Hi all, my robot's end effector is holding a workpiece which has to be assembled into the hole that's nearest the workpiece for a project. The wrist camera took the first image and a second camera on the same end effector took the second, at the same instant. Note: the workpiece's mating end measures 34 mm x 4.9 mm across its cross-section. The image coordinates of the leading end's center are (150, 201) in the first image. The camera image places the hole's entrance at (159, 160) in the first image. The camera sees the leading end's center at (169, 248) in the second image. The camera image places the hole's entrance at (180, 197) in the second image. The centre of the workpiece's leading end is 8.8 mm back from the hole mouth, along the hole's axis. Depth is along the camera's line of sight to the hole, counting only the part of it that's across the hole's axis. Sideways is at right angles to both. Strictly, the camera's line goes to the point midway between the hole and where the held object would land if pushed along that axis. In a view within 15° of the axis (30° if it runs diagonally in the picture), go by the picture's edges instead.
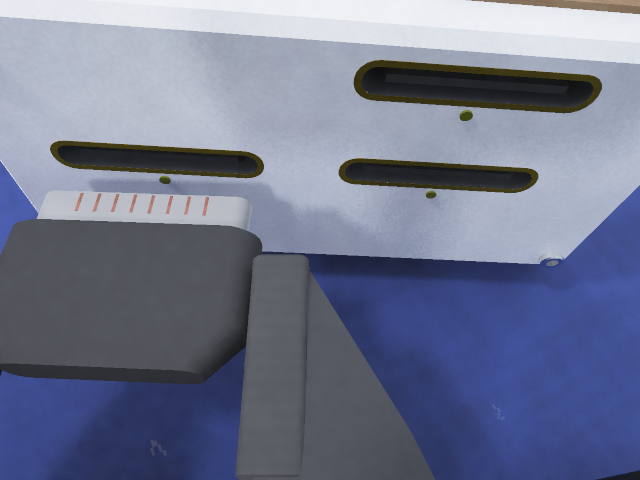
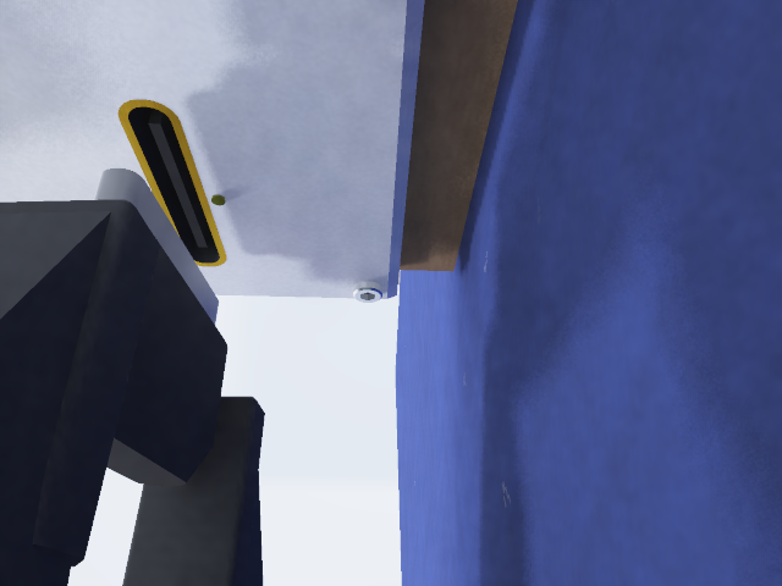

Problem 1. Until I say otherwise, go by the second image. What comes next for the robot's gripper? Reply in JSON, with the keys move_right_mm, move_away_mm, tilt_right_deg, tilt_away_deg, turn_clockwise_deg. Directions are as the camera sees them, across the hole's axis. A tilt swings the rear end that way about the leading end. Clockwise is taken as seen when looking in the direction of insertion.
{"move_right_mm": -0.1, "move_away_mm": 0.0, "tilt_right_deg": -1, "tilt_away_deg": -2, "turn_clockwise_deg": 5}
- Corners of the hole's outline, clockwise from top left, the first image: (54, 144), (255, 156), (256, 174), (65, 164)
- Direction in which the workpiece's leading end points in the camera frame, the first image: [0.04, -0.85, 0.52]
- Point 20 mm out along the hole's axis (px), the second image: (152, 320)
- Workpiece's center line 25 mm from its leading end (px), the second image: (131, 428)
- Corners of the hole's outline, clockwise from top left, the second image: (123, 107), (166, 109), (222, 262), (190, 261)
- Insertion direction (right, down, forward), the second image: [0.00, -0.86, 0.51]
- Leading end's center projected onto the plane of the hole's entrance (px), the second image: (181, 197)
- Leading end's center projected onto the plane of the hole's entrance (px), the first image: (159, 160)
